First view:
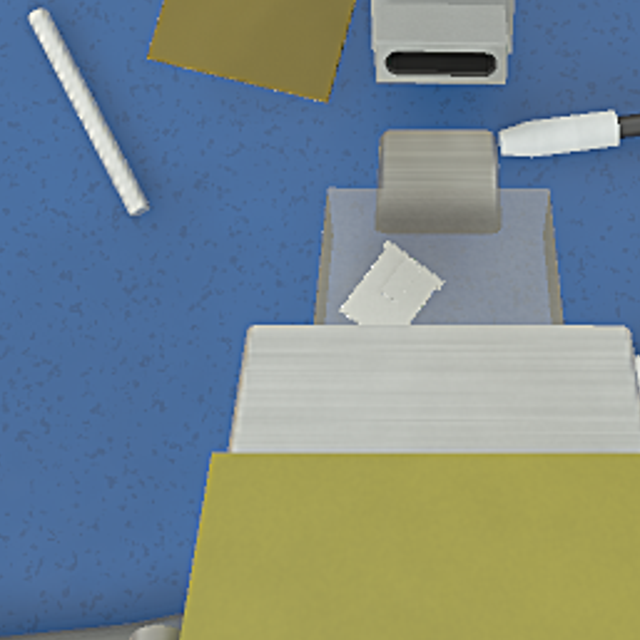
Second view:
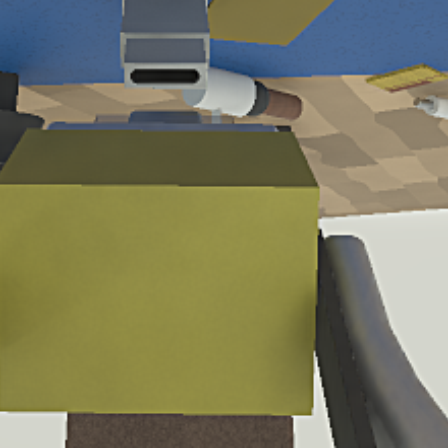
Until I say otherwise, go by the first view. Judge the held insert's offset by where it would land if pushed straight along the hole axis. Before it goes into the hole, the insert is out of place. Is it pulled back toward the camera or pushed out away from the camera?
Pushed out
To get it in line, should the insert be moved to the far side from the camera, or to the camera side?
To the camera side, 0.9 mm.
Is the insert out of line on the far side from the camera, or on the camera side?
On the far side from the camera, 0.9 mm.
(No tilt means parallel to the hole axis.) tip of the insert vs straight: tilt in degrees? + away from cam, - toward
-13°
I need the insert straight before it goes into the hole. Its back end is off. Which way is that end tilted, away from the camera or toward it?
Away from the camera.
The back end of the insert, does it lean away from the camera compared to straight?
Yes
